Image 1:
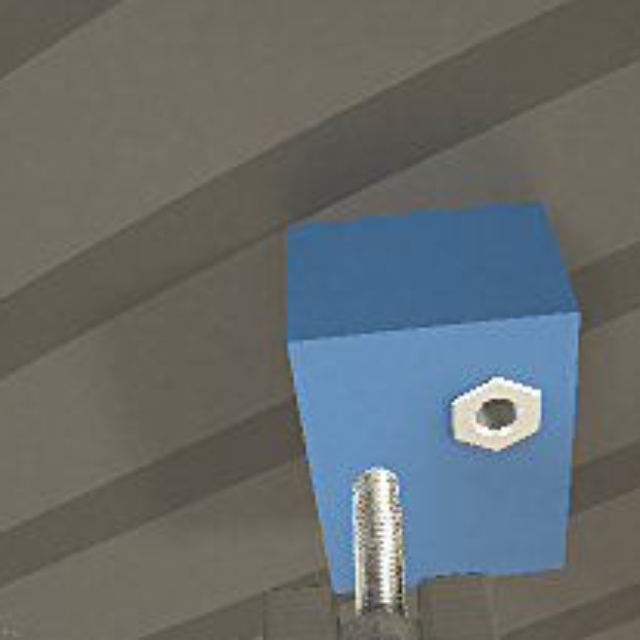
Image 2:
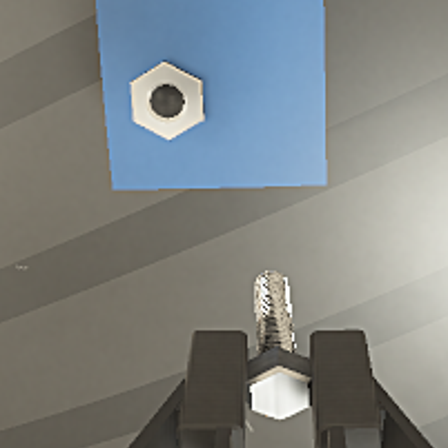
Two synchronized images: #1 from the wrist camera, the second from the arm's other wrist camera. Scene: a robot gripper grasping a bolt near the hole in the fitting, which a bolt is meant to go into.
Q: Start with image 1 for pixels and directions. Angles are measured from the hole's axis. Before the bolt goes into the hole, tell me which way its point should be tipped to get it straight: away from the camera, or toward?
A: Toward
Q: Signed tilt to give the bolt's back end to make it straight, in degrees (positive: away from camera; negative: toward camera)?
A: +3.1°
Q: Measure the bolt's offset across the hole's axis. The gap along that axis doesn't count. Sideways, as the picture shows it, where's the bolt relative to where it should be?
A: Too far left
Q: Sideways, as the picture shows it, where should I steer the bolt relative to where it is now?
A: Further right
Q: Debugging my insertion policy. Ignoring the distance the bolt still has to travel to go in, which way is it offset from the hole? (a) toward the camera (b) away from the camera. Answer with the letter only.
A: a
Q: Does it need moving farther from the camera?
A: Yes.
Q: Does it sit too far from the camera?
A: No.
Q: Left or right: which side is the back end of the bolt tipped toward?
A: Left
